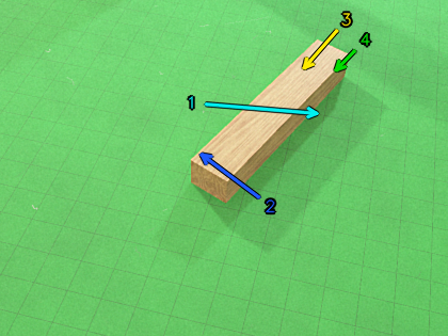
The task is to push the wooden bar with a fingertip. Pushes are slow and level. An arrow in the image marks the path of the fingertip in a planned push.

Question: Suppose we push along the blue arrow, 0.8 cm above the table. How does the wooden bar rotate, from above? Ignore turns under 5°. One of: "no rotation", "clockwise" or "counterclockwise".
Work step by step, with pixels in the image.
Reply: The push goes from (258, 197) to (201, 154).
In the image, it goes mostly left.
The center of mass is at (275, 113). Projected to the push's height, it's at (275, 118).
The push's line passes below the center of mass.
Pushing left, below the center of mass, turns it clockwise.
Answer: clockwise
